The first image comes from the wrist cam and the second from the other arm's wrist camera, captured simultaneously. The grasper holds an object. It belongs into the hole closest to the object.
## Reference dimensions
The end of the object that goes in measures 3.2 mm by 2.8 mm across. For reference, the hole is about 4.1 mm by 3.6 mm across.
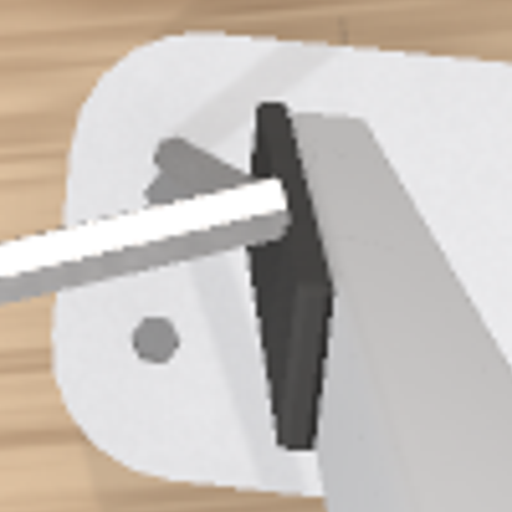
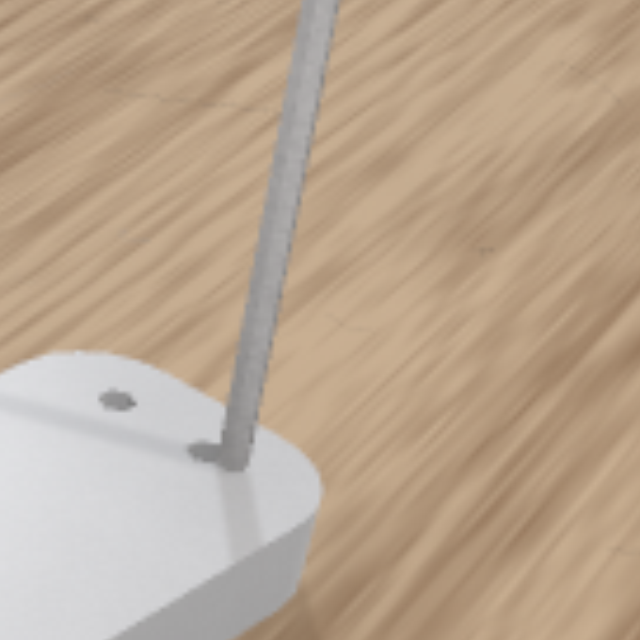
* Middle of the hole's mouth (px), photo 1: (169, 195)
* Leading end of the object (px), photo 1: (172, 155)
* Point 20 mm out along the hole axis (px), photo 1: (168, 209)
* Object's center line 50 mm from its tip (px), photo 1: (215, 187)
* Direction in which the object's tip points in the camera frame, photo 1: [0.02, 0.08, 1.00]
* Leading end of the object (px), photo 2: (232, 464)
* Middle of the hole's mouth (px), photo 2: (205, 452)
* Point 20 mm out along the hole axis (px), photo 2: (243, 277)
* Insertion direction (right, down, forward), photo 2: [-0.07, 0.80, 0.60]
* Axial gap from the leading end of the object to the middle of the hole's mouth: 0 mm
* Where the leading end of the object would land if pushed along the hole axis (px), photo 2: (231, 466)
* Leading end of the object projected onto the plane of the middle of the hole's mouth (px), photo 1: (172, 155)
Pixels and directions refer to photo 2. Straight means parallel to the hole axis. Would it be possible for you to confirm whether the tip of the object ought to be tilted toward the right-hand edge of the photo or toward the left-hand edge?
It ought to be tilted toward the left-hand edge.
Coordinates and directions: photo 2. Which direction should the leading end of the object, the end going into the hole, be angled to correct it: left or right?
left
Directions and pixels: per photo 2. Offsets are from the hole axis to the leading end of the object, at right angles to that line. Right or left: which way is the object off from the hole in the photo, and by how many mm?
Right, 3 mm
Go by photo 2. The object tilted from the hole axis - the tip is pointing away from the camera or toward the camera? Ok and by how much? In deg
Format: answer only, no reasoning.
Away, 3 degrees
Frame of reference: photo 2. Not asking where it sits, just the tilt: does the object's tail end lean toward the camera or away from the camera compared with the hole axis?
Toward
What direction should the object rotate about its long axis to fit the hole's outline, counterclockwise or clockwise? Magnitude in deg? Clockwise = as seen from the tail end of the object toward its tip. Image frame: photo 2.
Hard to tell from this view: probably between 25 degrees clockwise and 5 degrees counterclockwise. A closer look or another angle would help.
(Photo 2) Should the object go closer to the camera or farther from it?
Farther
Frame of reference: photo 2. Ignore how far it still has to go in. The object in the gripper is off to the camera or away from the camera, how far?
To the camera, 2 mm.
